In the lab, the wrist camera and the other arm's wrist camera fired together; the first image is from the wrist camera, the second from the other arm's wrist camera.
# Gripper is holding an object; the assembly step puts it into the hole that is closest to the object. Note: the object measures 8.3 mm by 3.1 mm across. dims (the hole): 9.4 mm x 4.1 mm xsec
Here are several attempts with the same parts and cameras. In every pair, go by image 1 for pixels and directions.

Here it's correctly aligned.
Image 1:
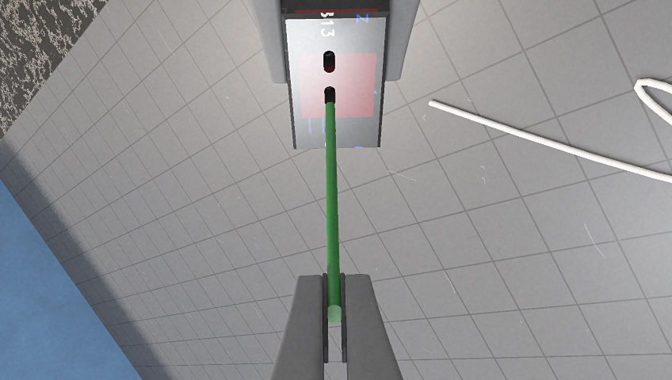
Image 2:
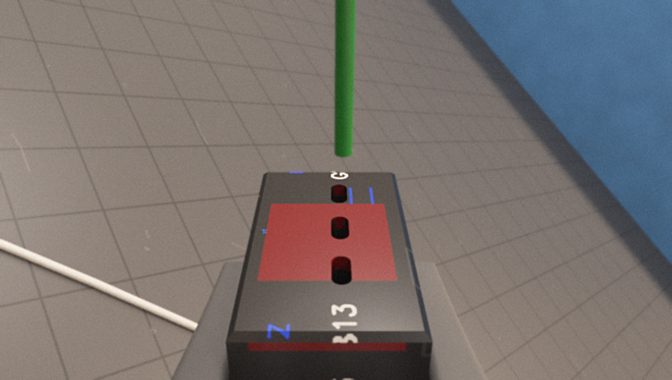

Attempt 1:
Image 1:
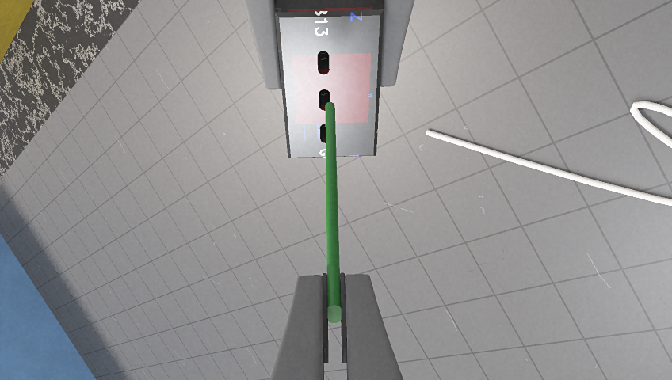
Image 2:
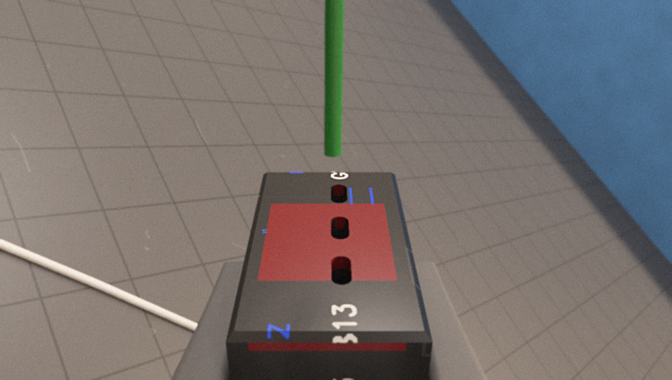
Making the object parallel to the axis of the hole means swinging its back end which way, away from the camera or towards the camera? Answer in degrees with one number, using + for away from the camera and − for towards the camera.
-5.5
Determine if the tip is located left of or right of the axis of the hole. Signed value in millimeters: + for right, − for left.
1.8
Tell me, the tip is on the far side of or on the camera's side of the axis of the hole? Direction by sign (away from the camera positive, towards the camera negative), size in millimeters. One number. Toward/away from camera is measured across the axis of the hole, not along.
3.3
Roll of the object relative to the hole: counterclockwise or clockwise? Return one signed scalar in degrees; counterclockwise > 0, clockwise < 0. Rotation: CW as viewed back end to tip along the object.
0.0
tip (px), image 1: (330, 112)
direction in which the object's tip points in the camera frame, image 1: [-0.01, -0.74, 0.67]
